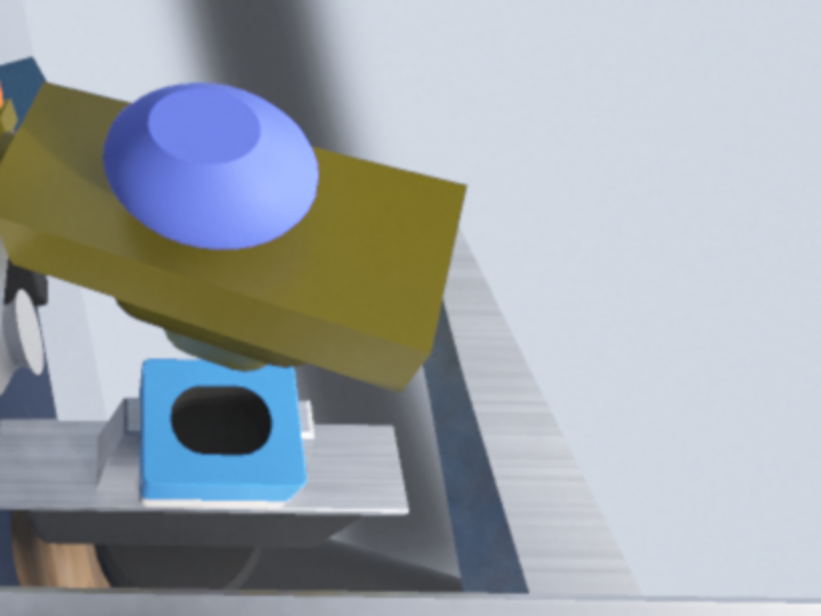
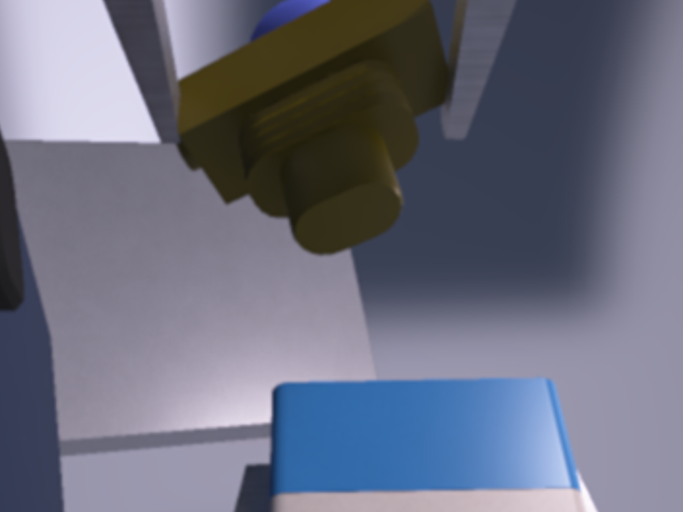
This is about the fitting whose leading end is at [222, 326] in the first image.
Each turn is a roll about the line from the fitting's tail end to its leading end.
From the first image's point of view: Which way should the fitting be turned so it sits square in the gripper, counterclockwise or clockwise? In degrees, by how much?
Counterclockwise, 21°
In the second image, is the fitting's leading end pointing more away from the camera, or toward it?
Toward
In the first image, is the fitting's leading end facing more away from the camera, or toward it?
Away
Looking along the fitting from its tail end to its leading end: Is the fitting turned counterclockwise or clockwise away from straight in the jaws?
Clockwise
